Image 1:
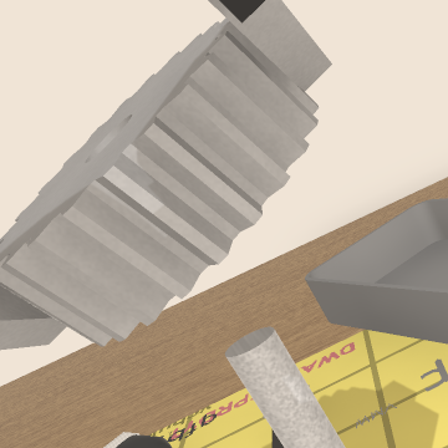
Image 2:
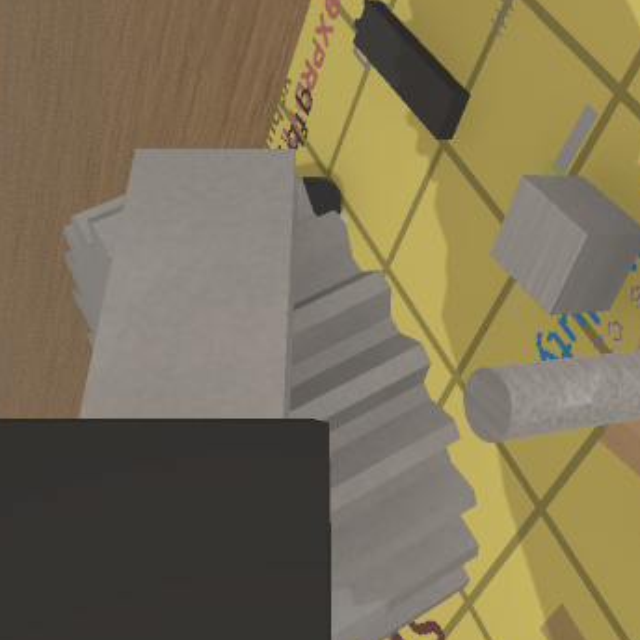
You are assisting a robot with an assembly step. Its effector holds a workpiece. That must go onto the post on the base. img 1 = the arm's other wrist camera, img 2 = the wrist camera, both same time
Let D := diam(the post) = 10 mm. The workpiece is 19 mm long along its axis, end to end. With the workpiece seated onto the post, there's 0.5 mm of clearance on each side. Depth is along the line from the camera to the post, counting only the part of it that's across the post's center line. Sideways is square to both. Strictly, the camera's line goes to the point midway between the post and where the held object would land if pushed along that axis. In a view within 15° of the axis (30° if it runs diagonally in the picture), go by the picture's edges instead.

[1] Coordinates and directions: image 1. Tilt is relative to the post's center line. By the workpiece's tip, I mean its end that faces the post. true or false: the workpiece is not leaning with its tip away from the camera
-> false

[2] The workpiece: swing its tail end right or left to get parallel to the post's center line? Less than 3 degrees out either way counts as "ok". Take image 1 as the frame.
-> Right

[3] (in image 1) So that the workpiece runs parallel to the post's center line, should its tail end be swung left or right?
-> Right

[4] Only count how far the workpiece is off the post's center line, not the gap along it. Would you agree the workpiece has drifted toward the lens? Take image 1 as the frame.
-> No

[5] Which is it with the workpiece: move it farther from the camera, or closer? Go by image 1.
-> Move it closer to the camera, 2.4 mm.

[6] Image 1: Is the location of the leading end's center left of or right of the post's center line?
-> Right
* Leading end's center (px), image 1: (203, 213)
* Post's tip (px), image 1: (249, 341)
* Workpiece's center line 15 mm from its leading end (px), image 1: (130, 156)
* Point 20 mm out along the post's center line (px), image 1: (192, 249)
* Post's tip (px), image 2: (486, 405)
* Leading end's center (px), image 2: (325, 382)
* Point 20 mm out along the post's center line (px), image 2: (357, 422)
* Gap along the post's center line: 24.4 mm
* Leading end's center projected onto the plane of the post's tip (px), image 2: (487, 364)
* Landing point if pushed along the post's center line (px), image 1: (270, 325)

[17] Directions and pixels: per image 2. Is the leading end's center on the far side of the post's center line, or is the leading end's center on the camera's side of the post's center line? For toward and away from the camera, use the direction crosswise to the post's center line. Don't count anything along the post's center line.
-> Camera's side
